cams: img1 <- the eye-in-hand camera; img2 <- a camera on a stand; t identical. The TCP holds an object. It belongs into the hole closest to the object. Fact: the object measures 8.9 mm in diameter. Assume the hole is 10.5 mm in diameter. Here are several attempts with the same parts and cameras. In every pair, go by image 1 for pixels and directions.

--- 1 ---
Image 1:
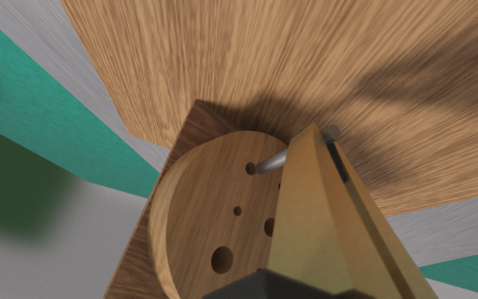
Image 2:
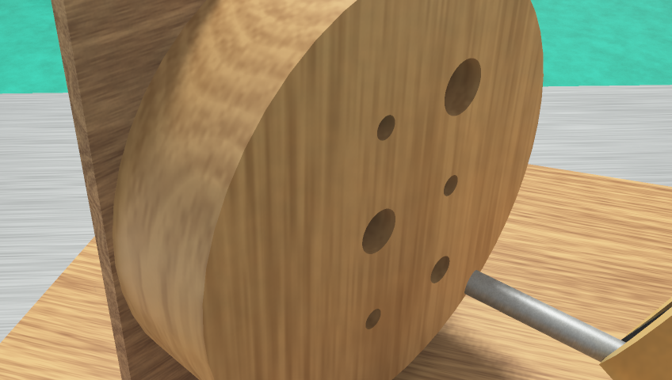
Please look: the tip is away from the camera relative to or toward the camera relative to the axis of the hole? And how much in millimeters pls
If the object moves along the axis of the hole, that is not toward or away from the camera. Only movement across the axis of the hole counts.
1.2 mm toward
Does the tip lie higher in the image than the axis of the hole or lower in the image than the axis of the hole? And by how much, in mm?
1.6 mm lower
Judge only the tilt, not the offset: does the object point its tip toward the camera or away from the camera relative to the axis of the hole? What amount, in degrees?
5° away
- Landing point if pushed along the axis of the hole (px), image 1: [250, 170]

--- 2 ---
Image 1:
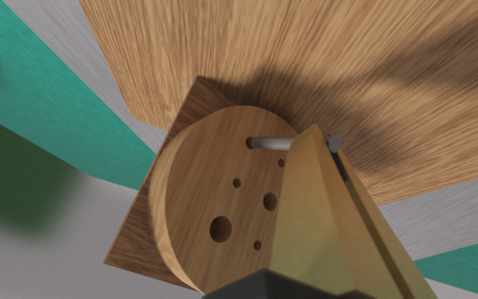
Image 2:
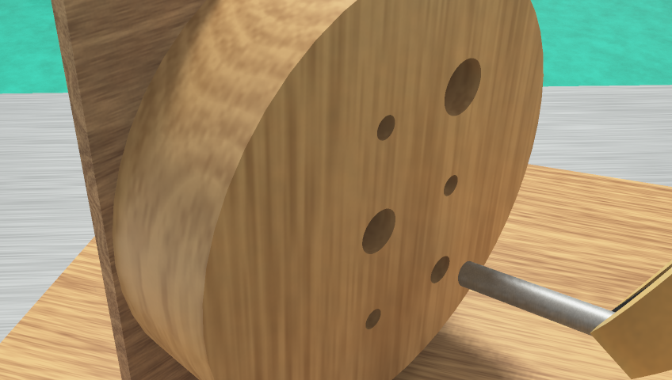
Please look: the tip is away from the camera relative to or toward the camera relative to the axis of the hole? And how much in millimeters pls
3.1 mm toward
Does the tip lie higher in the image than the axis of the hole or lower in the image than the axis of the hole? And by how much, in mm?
0.8 mm lower
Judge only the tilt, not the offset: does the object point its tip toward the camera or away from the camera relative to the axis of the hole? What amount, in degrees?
7° away
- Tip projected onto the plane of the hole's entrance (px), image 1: [248, 144]

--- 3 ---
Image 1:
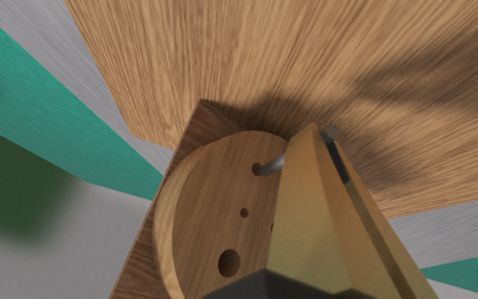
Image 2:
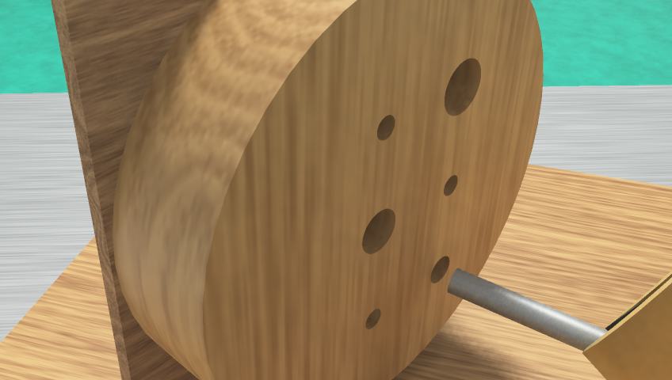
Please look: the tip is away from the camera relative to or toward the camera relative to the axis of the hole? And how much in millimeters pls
1.4 mm away
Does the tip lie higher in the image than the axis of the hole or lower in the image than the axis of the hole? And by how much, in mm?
2.1 mm lower
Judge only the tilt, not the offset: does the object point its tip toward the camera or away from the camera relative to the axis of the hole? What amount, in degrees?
9° away
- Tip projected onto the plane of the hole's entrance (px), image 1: [259, 171]

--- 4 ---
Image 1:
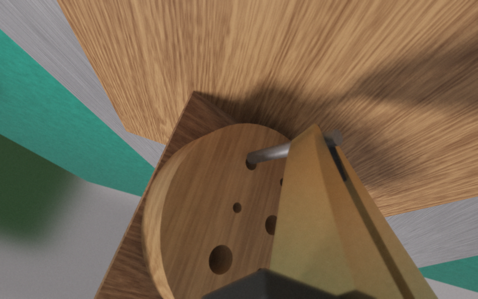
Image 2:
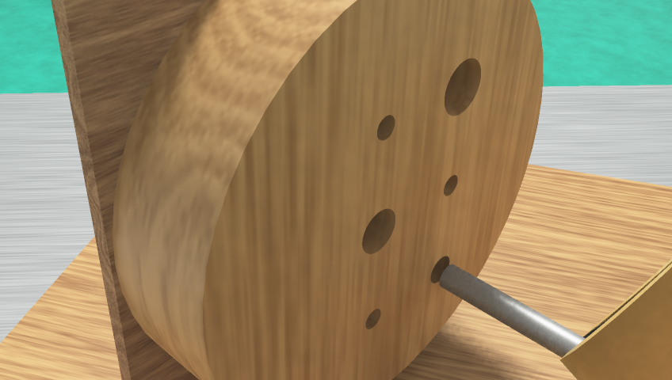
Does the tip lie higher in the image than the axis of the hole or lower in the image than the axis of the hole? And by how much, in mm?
3.7 mm higher
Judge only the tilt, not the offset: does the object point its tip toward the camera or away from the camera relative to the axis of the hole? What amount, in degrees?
0°
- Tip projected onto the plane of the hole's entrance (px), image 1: [250, 158]

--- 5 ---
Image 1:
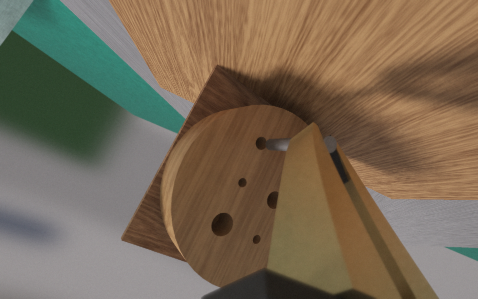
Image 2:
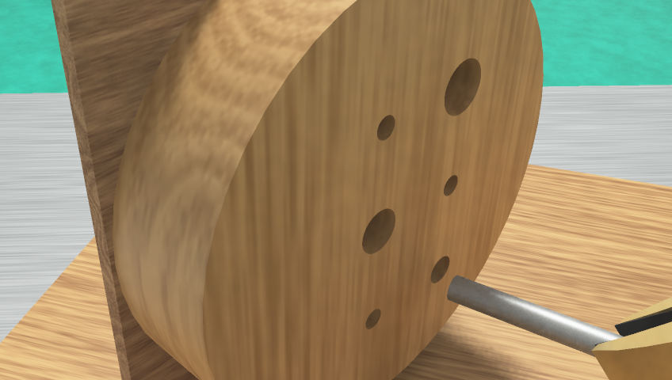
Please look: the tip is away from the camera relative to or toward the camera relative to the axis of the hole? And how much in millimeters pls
3.5 mm away
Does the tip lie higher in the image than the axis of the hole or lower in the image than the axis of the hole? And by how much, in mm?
0.5 mm lower
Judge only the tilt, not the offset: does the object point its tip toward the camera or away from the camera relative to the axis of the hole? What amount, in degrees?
10° away
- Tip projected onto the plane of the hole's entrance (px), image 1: [264, 144]

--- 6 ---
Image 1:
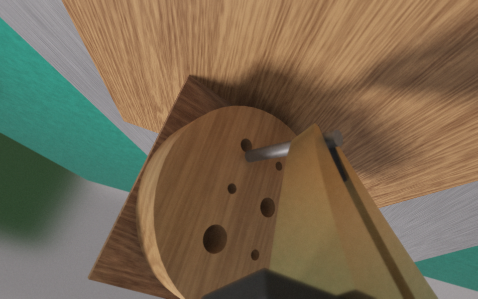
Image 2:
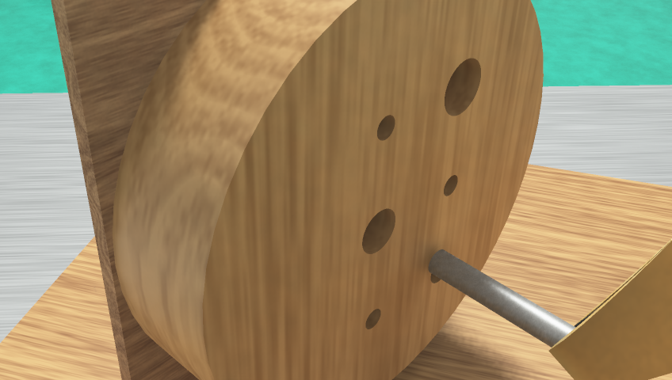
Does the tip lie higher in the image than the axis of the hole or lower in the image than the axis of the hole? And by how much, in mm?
8.4 mm lower
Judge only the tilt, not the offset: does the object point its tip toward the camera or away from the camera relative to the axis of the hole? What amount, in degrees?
2° toward
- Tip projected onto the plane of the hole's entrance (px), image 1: [248, 156]
